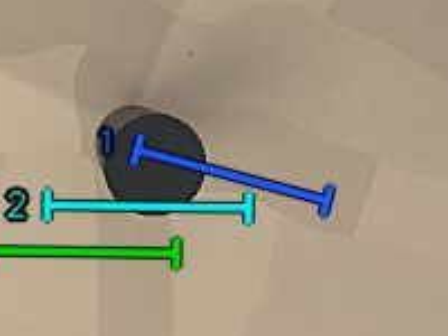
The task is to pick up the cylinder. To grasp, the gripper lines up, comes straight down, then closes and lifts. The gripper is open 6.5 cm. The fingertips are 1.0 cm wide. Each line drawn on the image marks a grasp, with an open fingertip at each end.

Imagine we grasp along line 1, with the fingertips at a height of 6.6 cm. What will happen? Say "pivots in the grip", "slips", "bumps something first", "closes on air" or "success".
bumps something first
